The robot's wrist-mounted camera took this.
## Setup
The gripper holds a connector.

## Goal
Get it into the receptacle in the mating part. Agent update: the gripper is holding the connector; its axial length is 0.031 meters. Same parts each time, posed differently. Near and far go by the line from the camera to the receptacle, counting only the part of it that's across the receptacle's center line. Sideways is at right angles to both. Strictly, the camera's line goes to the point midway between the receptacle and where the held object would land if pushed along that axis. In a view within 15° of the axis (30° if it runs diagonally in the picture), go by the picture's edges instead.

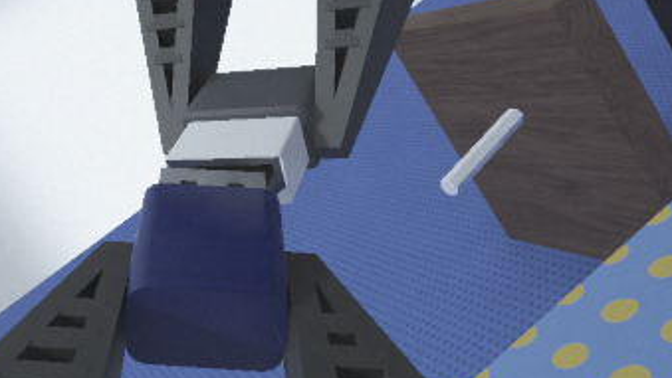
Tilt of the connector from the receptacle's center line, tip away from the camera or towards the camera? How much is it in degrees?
Away, 14 degrees
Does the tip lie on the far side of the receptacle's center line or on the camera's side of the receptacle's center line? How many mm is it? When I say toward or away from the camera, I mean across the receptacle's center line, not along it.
Camera's side, 0.3 mm
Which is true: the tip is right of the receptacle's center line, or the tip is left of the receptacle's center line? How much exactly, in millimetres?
Left, 1.6 mm
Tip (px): (211, 183)
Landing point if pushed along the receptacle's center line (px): (217, 173)

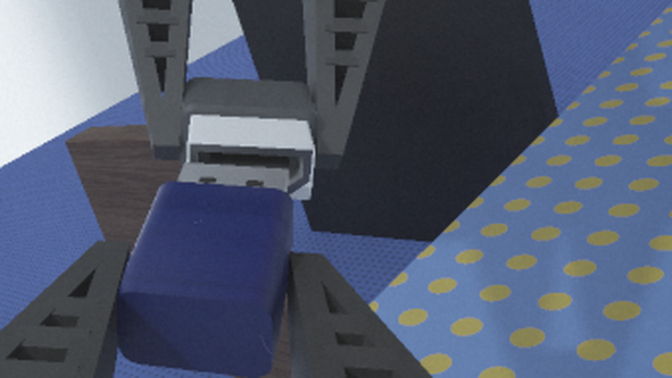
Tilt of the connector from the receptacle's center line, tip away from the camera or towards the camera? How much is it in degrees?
Towards, 6 degrees
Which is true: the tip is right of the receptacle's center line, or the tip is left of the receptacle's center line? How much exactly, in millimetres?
Left, 1.9 mm
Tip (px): (236, 179)
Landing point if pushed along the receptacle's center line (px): (236, 171)

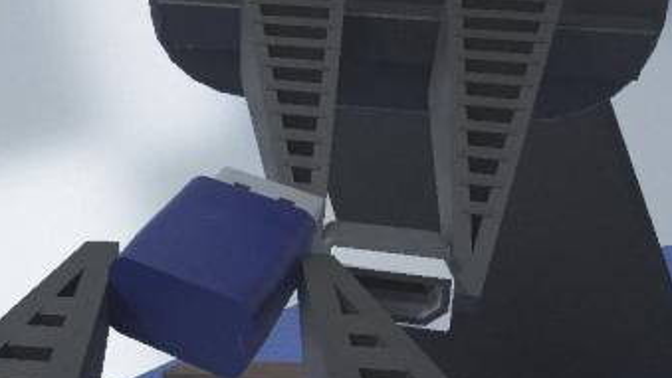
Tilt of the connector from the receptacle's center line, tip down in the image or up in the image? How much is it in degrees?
Up, 16 degrees
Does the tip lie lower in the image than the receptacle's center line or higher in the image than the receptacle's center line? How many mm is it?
Higher, 16.0 mm
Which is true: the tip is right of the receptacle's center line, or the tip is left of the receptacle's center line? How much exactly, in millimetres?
Left, 16.2 mm
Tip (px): (271, 195)
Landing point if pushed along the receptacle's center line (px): (277, 183)
